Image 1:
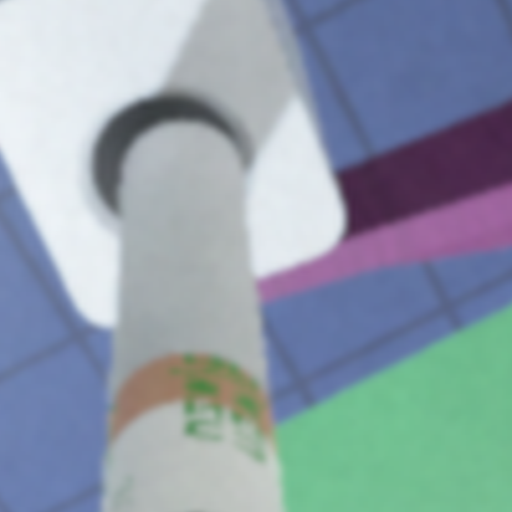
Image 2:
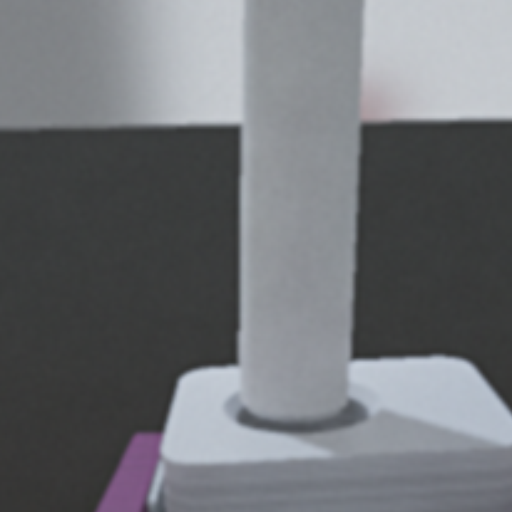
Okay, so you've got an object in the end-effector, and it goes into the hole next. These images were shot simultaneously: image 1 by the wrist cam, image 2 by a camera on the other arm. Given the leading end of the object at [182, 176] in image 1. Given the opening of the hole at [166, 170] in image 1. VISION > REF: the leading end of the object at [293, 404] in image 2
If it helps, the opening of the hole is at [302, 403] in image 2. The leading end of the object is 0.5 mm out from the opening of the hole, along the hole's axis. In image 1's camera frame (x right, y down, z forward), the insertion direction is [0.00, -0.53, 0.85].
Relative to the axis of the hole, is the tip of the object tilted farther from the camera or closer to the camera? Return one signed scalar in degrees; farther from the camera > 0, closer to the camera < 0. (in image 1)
3
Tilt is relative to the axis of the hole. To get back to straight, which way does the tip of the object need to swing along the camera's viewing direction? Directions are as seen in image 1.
Toward the camera
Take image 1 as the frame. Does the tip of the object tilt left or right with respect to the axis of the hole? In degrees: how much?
Right, 1°
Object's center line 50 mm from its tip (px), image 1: [189, 393]
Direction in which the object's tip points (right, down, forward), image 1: [0.03, -0.49, 0.87]
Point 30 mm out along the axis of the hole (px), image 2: [293, 161]
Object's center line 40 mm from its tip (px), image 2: [302, 68]
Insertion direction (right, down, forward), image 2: [0.03, 0.97, 0.26]
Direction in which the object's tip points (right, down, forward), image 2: [-0.03, 0.97, 0.25]
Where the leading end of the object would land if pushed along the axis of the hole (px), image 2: [294, 407]
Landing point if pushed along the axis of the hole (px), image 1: [182, 174]
